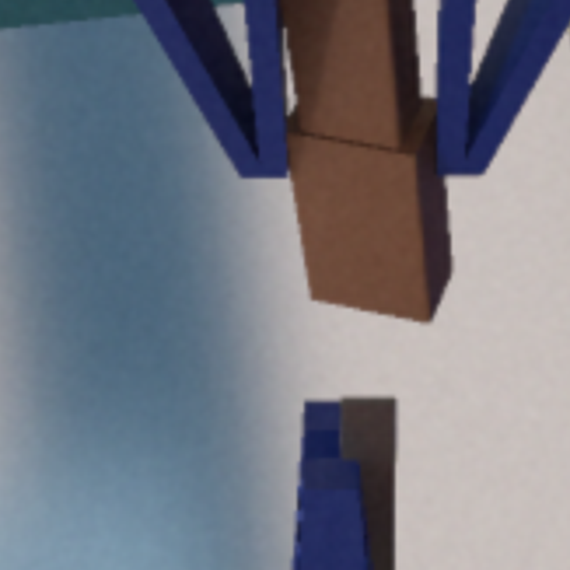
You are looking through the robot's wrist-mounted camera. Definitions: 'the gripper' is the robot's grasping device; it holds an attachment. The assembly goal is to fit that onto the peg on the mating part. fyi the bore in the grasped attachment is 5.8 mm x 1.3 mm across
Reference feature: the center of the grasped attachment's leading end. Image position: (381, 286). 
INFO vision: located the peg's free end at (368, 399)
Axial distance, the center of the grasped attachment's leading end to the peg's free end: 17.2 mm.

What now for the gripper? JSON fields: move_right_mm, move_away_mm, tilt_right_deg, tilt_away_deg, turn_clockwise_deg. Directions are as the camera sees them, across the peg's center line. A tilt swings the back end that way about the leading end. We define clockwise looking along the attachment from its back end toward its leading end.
{"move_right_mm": -1.3, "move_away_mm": -0.1, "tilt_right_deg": 5, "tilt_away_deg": -4, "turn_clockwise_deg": -20}
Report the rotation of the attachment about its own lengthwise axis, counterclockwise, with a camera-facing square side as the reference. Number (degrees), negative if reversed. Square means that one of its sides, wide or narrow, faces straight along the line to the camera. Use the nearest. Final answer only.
-24
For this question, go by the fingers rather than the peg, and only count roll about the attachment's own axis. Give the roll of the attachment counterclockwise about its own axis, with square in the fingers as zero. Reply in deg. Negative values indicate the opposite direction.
-20
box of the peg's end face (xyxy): [340, 394, 396, 403]
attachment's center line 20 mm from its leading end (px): (361, 119)
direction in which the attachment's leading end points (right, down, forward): [0.07, 0.65, 0.76]
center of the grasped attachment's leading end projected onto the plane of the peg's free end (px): (382, 398)
